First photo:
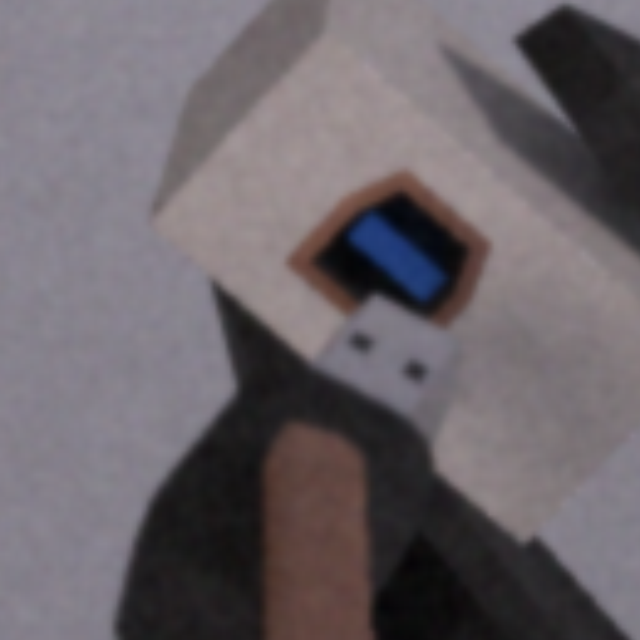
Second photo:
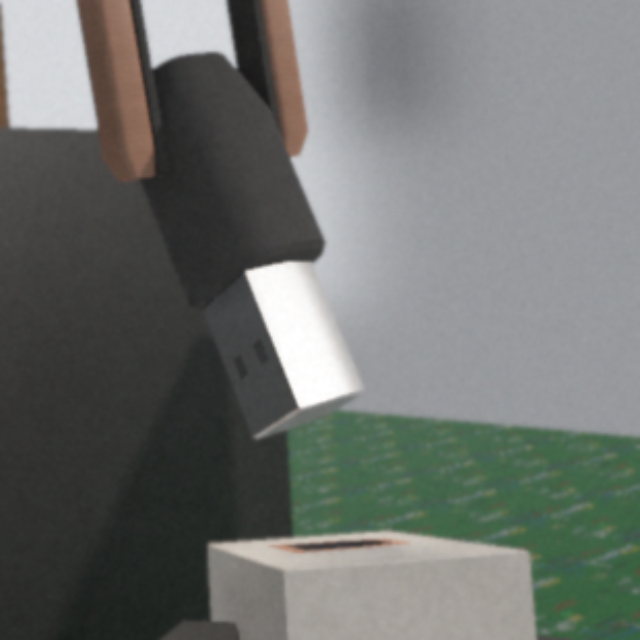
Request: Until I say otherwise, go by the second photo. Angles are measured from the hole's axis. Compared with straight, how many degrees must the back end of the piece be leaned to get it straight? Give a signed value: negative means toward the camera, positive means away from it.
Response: -5.1°
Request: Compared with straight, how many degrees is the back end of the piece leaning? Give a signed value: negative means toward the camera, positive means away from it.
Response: +5.1°
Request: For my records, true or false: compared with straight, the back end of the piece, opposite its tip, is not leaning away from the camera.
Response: False
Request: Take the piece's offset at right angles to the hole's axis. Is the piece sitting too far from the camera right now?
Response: No
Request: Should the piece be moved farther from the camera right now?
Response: Yes
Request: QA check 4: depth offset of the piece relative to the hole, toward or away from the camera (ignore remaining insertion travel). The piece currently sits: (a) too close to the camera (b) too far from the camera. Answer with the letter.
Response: a
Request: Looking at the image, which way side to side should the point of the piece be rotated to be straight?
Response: Left
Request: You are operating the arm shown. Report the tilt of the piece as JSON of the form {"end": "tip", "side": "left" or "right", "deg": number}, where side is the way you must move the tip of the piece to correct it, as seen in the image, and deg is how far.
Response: {"end": "tip", "side": "left", "deg": 18.4}
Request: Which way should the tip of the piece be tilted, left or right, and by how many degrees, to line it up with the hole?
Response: Left, 18.4 degrees
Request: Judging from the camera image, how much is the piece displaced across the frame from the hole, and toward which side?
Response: 2 mm toward the left
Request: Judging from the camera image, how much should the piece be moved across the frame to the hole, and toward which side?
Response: 2 mm toward the right
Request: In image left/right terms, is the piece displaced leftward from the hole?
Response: Yes
